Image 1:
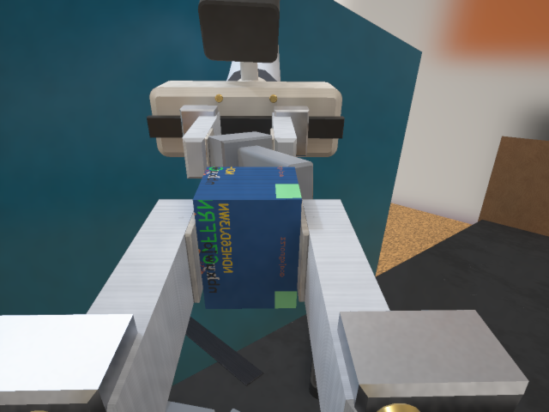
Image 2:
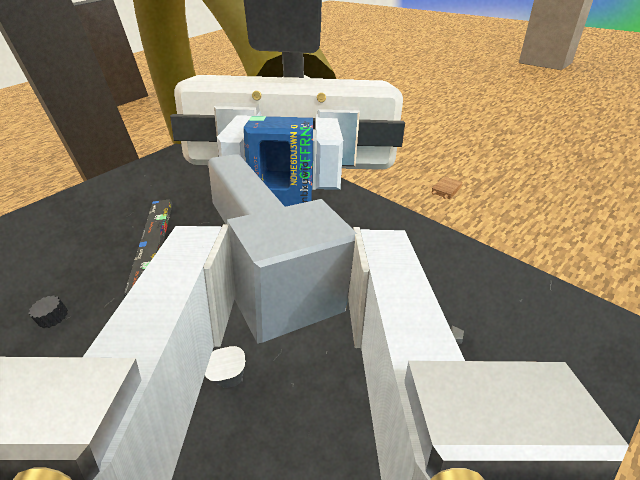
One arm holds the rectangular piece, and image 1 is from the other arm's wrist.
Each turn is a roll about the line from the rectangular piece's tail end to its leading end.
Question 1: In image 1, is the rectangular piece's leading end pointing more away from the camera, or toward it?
toward
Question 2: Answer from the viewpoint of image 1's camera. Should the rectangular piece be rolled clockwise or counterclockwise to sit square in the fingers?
clockwise
